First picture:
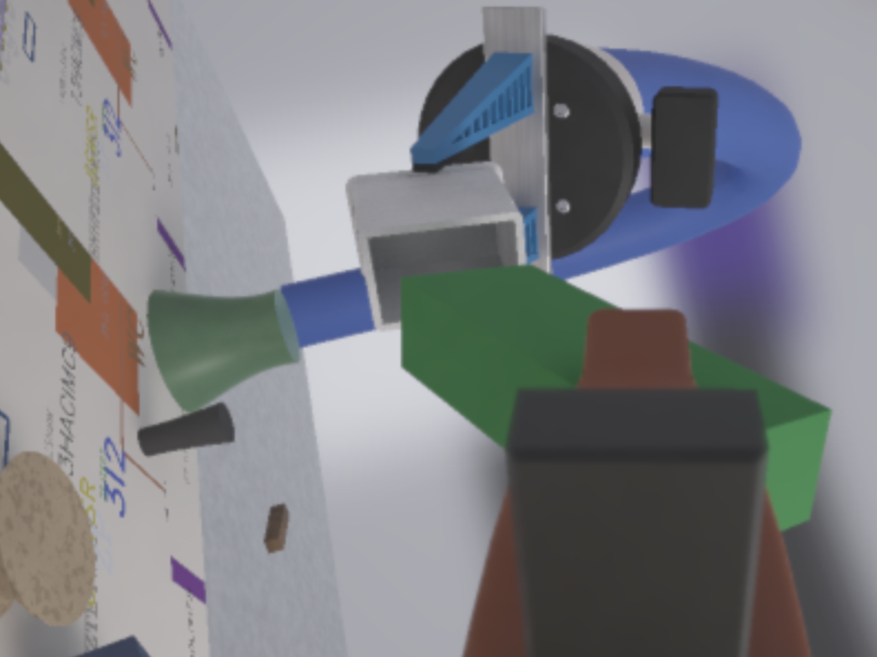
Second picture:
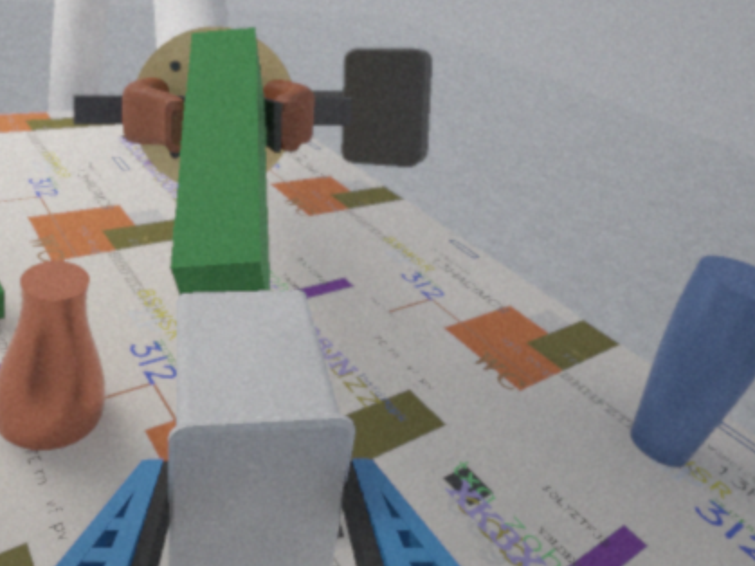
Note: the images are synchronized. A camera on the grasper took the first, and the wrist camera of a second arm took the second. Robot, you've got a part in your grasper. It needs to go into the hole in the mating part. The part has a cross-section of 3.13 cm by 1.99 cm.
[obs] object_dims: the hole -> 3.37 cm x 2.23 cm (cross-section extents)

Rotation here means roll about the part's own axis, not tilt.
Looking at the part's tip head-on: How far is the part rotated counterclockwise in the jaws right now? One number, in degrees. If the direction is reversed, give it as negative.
+11.0

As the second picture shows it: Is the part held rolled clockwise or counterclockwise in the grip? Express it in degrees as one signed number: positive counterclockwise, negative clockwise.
+11.0
